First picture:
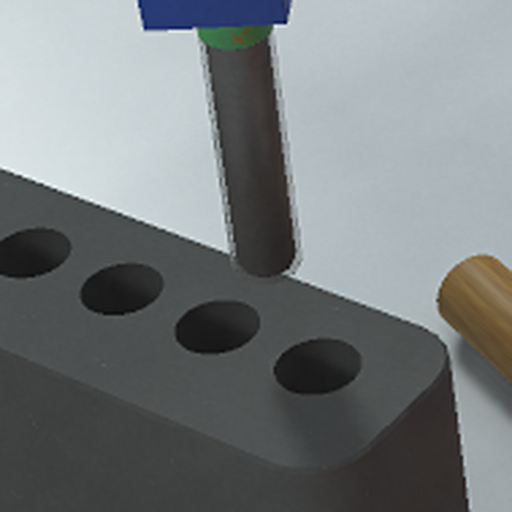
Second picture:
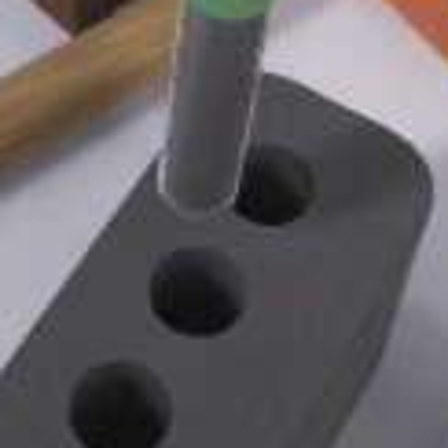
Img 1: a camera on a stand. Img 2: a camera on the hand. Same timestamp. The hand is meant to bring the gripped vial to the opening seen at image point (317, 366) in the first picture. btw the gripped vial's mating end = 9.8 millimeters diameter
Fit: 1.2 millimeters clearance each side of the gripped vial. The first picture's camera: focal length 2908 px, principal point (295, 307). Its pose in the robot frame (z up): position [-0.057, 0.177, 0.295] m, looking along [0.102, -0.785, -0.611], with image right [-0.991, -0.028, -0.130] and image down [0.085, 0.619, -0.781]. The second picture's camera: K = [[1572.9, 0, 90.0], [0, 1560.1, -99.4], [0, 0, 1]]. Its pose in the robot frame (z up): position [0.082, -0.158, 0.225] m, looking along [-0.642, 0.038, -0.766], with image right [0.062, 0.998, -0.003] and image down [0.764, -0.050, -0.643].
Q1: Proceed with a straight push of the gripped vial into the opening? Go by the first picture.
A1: Not yet. Swing the gripped vial's top 3° away from the camera, pivoting on its tip. Shift the gripped vial 4.5 mm right and 11.0 mm toward the camera. Then slide it straight in.
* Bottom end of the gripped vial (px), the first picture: (267, 264)
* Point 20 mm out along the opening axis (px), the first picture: (299, 251)
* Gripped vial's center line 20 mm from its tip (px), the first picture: (251, 149)
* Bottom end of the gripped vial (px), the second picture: (197, 188)
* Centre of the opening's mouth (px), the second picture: (268, 184)
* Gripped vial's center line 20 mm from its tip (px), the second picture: (212, 93)
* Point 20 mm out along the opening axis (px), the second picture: (282, 100)
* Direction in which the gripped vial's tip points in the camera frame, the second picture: [-0.04, 0.67, 0.74]
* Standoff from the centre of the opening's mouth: 10.5 mm
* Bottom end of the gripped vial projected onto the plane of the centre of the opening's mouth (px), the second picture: (193, 229)
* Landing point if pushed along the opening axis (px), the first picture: (277, 323)
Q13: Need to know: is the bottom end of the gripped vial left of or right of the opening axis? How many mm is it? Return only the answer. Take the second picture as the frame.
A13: Left, 8.7 mm
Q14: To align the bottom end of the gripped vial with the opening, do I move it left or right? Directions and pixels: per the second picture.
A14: Right
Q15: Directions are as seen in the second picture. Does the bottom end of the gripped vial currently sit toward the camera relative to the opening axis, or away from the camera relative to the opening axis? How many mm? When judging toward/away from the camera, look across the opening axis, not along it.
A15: Toward, 8.2 mm
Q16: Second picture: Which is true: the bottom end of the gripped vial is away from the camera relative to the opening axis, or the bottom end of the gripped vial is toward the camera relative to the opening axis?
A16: Toward
